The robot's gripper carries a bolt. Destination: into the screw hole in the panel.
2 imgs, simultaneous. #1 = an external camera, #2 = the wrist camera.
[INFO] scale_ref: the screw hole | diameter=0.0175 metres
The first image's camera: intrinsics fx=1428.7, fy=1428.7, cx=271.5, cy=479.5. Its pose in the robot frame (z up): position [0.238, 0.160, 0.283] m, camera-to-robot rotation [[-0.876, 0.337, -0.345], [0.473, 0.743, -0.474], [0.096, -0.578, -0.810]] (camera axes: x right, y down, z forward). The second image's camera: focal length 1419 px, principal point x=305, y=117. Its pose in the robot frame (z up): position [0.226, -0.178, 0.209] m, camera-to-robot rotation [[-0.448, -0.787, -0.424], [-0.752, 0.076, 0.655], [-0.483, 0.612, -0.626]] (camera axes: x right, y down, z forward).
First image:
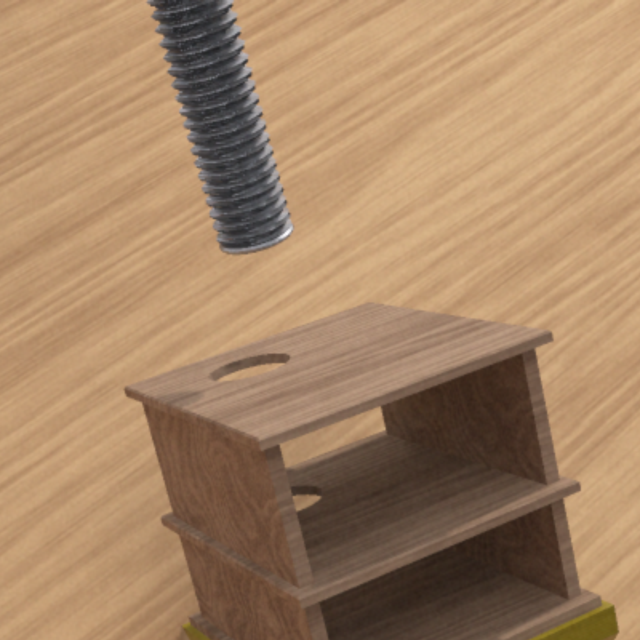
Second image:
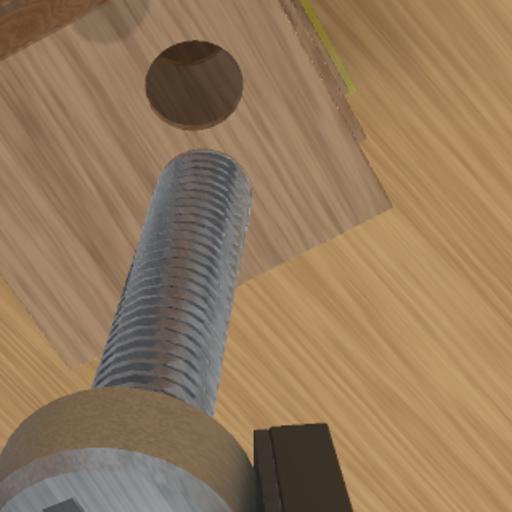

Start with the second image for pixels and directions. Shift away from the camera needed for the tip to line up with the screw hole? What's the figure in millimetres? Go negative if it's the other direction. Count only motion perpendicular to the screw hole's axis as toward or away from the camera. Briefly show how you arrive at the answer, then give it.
The second image: tip at x=205, y=189, screw hole at x=194, y=86
The first image: tip at x=257, y=240, screw hole at x=249, y=366
Let g be the gap along the axis, d the offset away from the second image's camera, and s the offset to the right in the second image
s ≈ -0.5 mm
In the second image it looks 17.1 mm out along the axis: 0.4 g + 0.92 d = 17.1
In the first image it looks 24.2 mm out along the axis: 0.97 g + 0.23 s = 24.2
Solving: g = 25.1 mm, d = 7.7 mm
Answer: -7.7
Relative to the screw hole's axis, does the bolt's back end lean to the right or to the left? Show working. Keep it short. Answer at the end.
Tip at x=205, y=189
50 mm back along its center line: x=162, y=359
If it were straight, that would be at x=228, y=364
The difference has a component of 64.4 px to the left
At about 7.63 px/mm, that's 64.4 / 7.63 = 8.4 mm
Its back end leans asin(8.4 / 50) = 10° that way, so its tip points to the right
Answer: Left
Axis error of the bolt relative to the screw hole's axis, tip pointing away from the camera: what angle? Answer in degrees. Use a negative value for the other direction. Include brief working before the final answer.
If it were straight, the bolt would be seen about 28° from end-on
It's seen about 27° from end-on
Its back end leans 28 - 27 = 1° nearer to the camera, so its tip points further from the camera
Answer: 1
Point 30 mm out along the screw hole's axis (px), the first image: x=213, y=224
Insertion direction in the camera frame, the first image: [0.24, 0.92, 0.31]
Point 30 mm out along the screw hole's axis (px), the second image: x=204, y=161
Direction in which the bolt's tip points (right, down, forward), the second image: [0.05, -0.40, 0.92]
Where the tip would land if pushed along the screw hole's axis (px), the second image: x=197, y=125
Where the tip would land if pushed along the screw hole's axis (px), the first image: x=285, y=358
